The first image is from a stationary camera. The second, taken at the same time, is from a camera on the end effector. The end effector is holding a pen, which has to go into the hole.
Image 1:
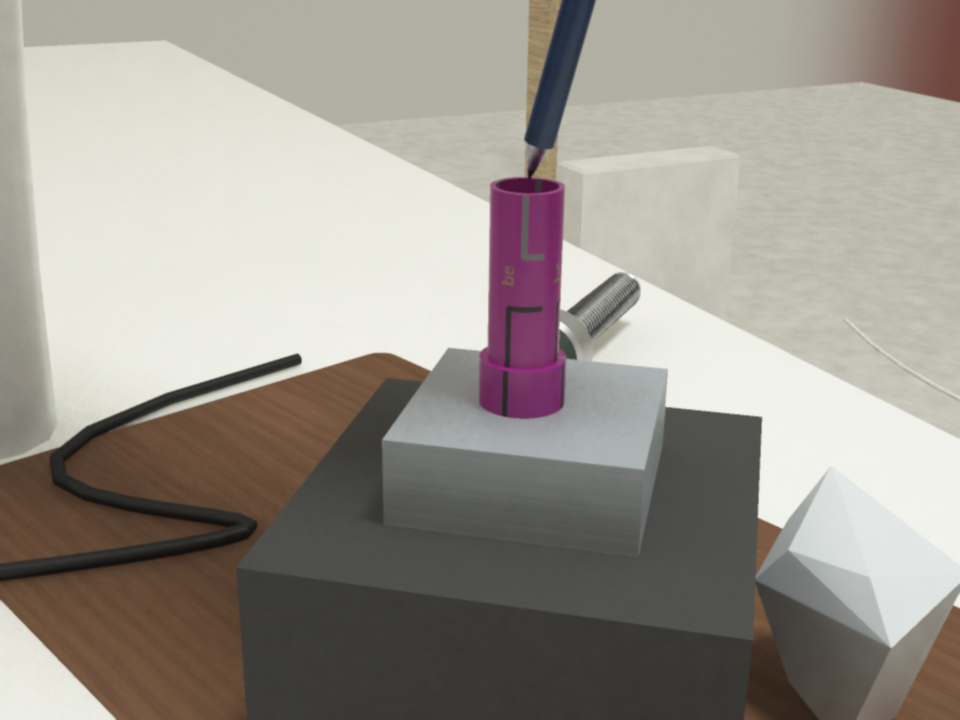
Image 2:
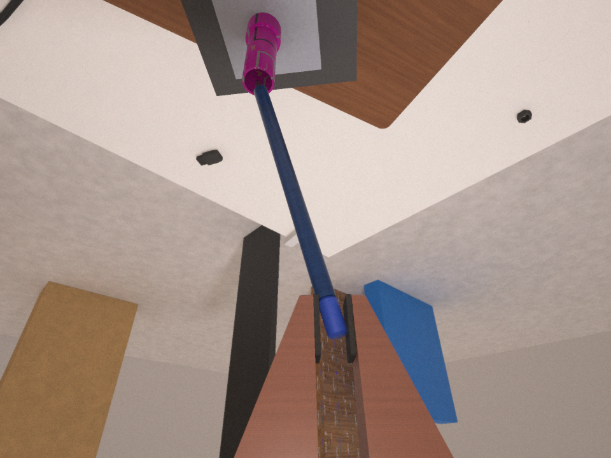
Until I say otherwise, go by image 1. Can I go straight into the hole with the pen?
No. Tilt the pen's back end 13.2 degrees left and 8.3 degrees away from the camera, pivoting on its leading end. Then slide it straight in.
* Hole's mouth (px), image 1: (527, 185)
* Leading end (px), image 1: (529, 177)
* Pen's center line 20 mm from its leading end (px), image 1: (551, 99)
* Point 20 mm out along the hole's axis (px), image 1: (529, 101)
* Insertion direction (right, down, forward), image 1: [-0.01, 0.93, 0.37]
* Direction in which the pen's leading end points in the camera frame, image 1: [-0.23, 0.84, 0.50]
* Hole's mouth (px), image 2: (258, 82)
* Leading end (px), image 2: (257, 80)
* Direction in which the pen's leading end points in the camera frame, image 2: [-0.26, -0.84, 0.48]
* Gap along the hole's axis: 1.5 mm
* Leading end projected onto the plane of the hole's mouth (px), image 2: (257, 78)
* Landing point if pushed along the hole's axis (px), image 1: (529, 183)
